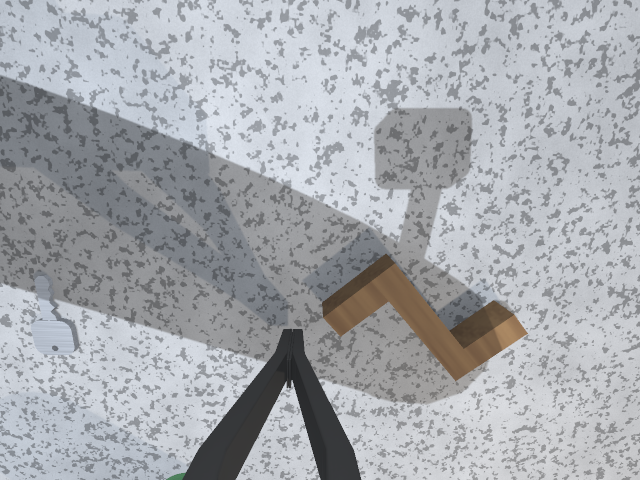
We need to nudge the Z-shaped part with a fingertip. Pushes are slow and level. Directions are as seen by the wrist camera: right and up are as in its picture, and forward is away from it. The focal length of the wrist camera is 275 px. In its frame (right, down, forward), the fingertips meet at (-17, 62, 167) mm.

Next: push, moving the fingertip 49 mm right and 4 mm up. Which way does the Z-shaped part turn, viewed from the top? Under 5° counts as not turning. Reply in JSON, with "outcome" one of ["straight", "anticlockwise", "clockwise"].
{"outcome": "straight"}

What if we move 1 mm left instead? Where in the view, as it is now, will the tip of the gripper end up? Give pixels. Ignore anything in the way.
(290, 341)
